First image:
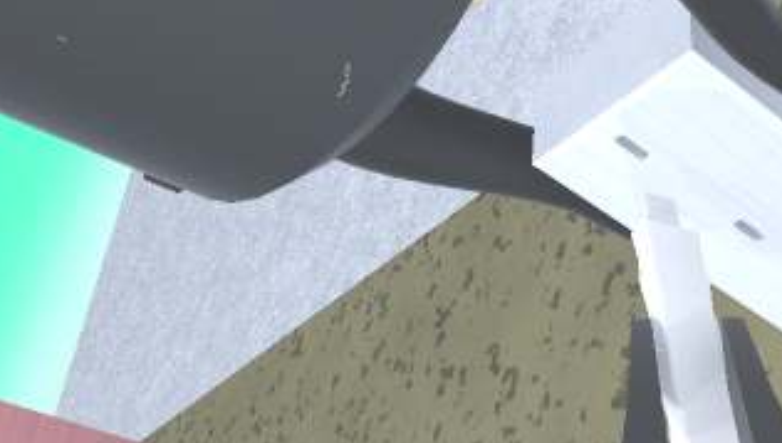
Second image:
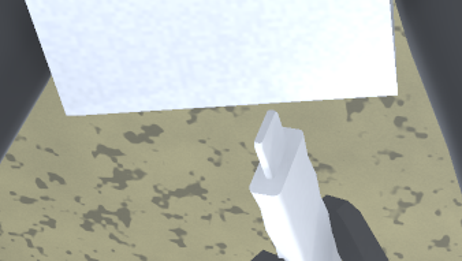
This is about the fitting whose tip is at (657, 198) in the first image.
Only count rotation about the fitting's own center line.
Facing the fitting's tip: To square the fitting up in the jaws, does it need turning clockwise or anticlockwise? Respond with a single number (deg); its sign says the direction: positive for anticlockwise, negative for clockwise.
-28
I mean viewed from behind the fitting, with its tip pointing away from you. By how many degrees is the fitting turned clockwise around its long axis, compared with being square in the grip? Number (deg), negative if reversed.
28
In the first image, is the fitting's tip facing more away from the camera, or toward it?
away
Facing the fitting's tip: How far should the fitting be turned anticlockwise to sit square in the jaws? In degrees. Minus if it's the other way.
-28
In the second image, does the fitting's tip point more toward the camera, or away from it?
toward
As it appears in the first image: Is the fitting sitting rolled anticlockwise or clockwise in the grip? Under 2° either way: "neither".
clockwise
